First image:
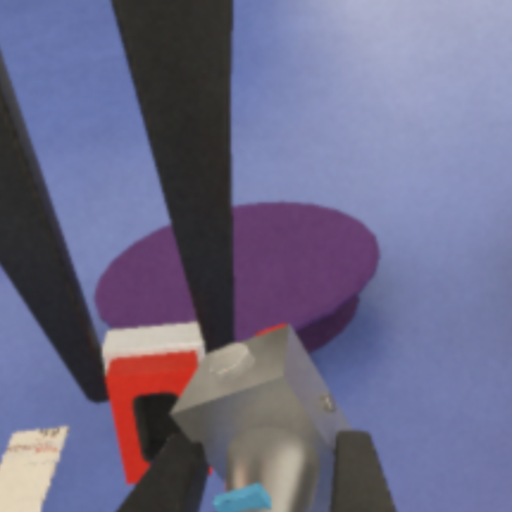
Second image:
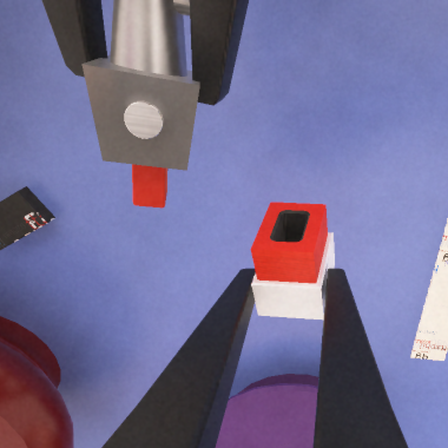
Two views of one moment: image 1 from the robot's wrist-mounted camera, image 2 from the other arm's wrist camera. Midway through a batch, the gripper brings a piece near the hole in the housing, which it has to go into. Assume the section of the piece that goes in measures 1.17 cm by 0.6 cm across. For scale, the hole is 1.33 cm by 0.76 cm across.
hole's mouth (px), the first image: [160, 428]
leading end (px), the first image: [286, 353]
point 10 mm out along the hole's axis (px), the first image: [158, 451]
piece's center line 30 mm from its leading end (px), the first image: [270, 487]
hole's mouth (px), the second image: [290, 225]
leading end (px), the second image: [151, 198]
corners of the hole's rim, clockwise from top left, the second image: [282, 210], [308, 212], [299, 241], [271, 239]
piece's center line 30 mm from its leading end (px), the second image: [149, 39]
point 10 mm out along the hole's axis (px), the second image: [286, 193]
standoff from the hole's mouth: 19.6 mm
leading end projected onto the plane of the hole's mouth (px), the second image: [177, 267]
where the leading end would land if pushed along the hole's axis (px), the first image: [278, 317]
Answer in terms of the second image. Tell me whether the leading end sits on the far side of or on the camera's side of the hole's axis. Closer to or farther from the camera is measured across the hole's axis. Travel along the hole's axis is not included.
camera's side
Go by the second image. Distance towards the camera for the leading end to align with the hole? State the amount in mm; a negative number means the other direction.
-7.6
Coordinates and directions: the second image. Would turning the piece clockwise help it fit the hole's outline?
Yes.
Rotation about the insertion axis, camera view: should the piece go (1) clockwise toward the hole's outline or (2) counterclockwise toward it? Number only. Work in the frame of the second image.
1
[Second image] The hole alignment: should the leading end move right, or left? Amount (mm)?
right, 30.0 mm
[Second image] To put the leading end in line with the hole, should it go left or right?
right
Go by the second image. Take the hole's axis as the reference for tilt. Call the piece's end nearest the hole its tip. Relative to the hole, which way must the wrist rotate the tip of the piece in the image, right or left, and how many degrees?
Right, 16.8 degrees
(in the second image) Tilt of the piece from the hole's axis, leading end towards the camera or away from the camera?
towards
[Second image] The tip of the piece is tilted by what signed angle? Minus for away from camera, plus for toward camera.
+12.0°
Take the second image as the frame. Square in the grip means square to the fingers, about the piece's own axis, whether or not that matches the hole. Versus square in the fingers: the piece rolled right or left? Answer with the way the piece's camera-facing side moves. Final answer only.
right
